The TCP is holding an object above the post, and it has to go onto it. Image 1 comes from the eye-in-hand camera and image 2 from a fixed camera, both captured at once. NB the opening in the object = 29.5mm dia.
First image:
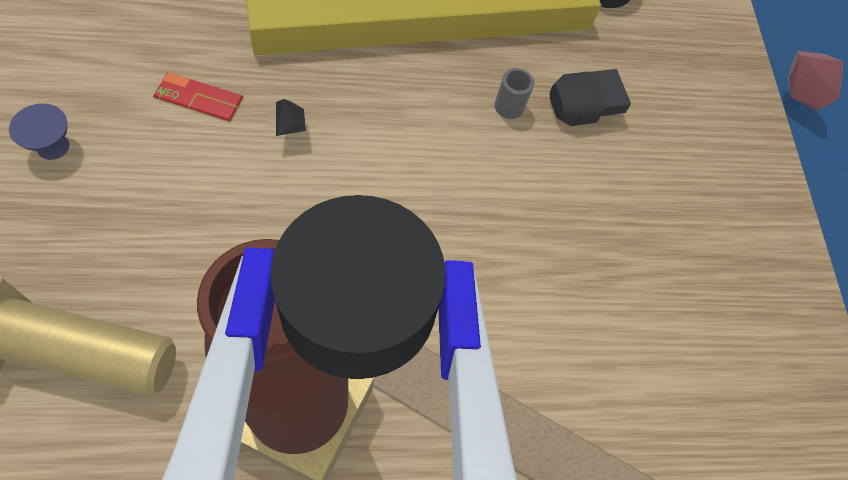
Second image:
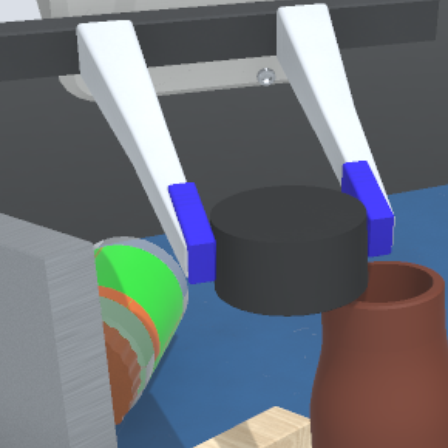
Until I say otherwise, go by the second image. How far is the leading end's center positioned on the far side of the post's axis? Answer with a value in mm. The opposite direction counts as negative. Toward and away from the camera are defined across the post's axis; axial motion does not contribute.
-4
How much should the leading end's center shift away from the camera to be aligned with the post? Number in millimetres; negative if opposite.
4
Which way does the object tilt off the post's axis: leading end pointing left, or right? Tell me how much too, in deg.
left, 1°
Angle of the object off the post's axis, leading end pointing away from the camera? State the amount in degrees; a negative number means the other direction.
2
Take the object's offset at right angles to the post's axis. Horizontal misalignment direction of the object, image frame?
left
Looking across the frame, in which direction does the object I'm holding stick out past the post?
To the left.
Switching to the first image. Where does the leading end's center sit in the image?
[358, 303]
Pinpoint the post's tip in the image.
[264, 296]
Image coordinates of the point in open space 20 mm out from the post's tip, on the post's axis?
[252, 260]
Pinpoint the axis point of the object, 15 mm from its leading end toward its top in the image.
[359, 274]
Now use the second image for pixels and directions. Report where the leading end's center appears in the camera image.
[292, 284]
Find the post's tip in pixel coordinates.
[382, 282]
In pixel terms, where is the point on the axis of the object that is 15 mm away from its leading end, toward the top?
[289, 222]
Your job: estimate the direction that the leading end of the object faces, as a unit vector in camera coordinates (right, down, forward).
[-0.05, 0.90, 0.43]
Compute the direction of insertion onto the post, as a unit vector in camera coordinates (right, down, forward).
[-0.02, 0.92, 0.40]
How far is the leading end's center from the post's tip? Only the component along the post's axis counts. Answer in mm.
2 mm
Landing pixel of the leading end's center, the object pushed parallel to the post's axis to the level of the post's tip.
[292, 294]
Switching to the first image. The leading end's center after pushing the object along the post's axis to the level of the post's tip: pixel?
[358, 307]
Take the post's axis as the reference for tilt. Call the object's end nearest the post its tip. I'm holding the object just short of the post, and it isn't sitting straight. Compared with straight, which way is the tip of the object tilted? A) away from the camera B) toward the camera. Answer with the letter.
B
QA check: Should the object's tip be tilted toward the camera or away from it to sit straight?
The tip should be tilted 3° away from the camera.
